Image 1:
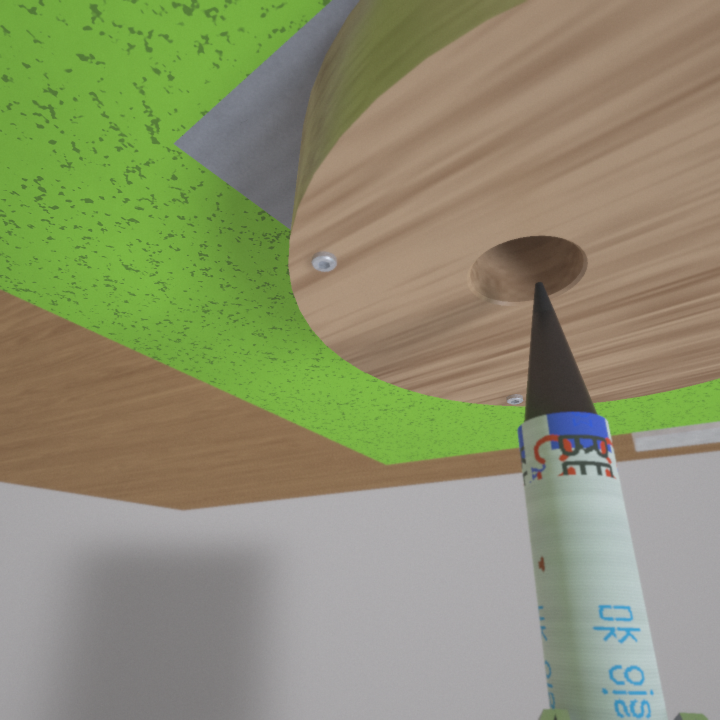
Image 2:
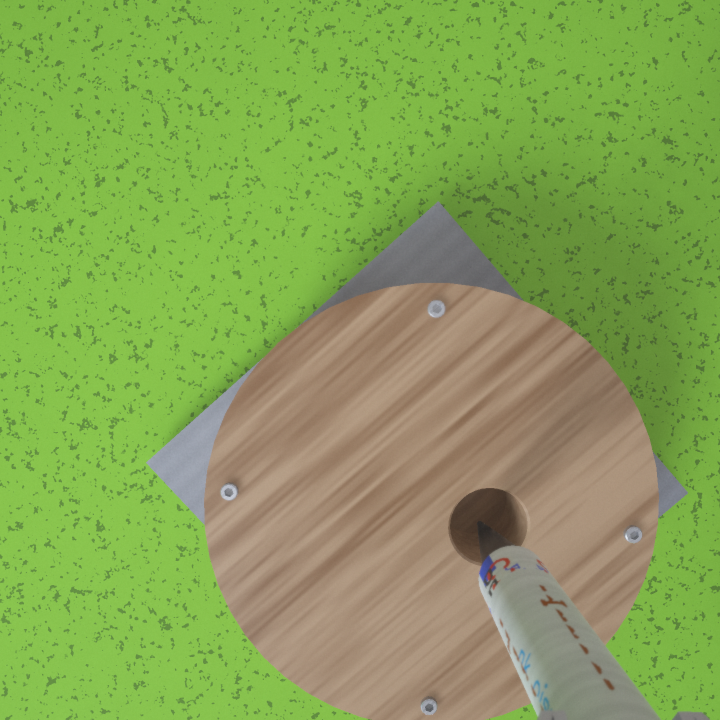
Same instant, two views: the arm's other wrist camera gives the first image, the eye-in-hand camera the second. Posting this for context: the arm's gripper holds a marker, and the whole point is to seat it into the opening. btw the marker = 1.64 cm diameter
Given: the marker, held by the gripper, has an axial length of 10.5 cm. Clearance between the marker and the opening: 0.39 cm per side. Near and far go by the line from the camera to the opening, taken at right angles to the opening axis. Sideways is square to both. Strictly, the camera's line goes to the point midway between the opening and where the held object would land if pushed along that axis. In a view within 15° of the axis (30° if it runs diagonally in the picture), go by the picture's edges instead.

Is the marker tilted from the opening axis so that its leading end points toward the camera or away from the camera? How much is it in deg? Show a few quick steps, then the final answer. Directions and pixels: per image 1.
If it were straight, the marker would be seen about 56° from end-on
It's seen about 56° from end-on
Its tail end leans 56 - 56 = 0°
Final answer: 0°
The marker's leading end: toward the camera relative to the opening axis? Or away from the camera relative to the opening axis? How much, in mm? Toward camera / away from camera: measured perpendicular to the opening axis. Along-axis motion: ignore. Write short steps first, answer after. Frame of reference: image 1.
Image 1: leading end at (538, 284), opening at (525, 274)
Image 2: leading end at (479, 523), opening at (489, 526)
Let g be the gap along the axis, d the offset away from image 1's camera, and s the offset to the right in image 1
s ≈ 2.4 mm
In image 1 it looks 2.7 mm out along the axis: 0.82 g + 0.58 d - 0.01 s = 2.7
In image 2 it looks -2.2 mm out along the axis: 0.44 g - 0.89 d - 0.15 s = -2.2
Solving: g = 1.4 mm, d = 2.7 mm
Final answer: away, 2.7 mm
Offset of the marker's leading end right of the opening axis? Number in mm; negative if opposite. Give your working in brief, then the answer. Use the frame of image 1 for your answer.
Leading end at (538, 284), opening at (525, 274)
Gap along the axis ≈ 1.3 mm
Pushed straight in, it lands at (538, 279)
Its miss has a component of 11.6 px right
Scale that way ≈ 4.76 px/mm
Offset = 11.6 / 4.76 = 2.4 mm
Final answer: 2.4
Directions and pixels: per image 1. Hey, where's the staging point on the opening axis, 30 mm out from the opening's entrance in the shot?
(543, 399)
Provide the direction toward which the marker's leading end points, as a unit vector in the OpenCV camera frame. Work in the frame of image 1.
[0.03, -0.88, 0.47]
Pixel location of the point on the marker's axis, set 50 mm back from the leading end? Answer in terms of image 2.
(535, 616)
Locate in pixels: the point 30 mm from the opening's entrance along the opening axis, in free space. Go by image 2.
(519, 574)
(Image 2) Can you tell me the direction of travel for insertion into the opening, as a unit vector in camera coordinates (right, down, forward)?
[-0.01, -0.08, 1.00]
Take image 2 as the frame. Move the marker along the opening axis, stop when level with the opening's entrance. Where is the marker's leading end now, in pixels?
(478, 521)
